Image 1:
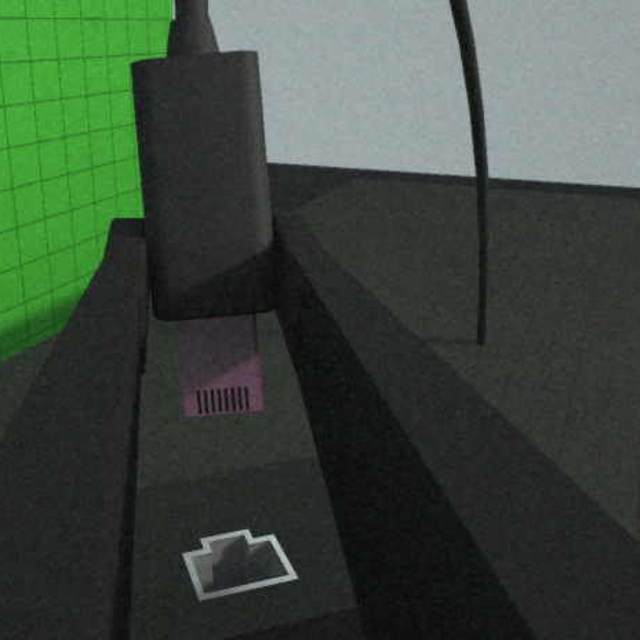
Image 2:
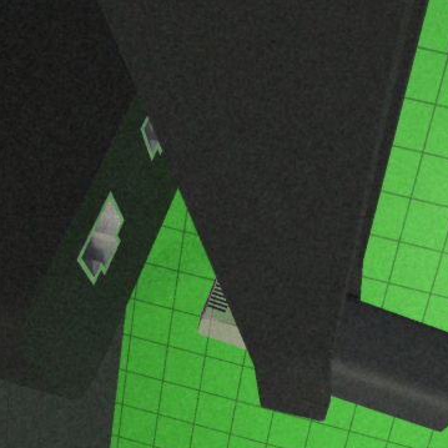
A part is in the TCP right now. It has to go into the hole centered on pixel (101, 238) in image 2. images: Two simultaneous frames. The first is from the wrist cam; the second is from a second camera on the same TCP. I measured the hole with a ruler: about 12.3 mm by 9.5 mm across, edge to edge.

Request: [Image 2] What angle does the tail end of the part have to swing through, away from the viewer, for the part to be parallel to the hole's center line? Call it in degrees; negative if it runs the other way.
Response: -11
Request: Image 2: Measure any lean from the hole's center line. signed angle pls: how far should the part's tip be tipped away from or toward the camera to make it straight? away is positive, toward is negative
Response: +11°
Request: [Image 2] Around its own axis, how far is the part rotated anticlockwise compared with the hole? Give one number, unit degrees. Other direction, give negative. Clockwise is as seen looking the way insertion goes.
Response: -13
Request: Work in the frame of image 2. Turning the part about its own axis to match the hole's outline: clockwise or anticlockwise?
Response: Anticlockwise
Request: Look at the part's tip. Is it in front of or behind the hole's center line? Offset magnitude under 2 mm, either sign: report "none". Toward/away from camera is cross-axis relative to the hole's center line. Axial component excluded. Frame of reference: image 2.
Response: Behind
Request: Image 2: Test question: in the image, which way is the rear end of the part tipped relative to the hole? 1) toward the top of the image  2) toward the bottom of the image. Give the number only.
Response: 2
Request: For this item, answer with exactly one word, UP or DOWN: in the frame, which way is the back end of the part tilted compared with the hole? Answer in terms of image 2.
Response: DOWN
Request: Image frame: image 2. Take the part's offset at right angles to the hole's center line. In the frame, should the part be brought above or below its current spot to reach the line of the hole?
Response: Above
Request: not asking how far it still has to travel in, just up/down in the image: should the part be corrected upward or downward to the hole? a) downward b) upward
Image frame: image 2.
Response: b
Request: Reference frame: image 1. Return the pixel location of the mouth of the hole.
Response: (238, 565)
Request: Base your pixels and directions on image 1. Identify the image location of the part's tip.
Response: (222, 408)
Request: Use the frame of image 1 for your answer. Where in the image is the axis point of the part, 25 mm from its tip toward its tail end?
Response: (208, 243)
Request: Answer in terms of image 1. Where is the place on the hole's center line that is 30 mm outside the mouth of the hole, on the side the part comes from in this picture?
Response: (235, 375)
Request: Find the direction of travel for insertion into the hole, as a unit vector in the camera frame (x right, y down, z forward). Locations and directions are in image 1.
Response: [0.04, 0.96, 0.28]
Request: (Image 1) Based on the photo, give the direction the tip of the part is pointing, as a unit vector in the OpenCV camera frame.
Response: [0.09, 0.99, 0.07]
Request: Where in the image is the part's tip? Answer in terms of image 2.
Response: (208, 299)
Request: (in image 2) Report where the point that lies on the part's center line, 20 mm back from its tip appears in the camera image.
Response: (306, 334)
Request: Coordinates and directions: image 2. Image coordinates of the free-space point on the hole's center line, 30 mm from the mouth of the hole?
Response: (263, 280)
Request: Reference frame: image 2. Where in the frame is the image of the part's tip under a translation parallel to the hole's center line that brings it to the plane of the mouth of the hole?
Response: (115, 275)
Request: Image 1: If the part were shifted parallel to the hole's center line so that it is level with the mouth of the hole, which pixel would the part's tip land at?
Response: (225, 513)
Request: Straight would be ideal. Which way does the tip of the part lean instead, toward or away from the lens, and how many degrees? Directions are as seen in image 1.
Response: Toward the lens, 12°
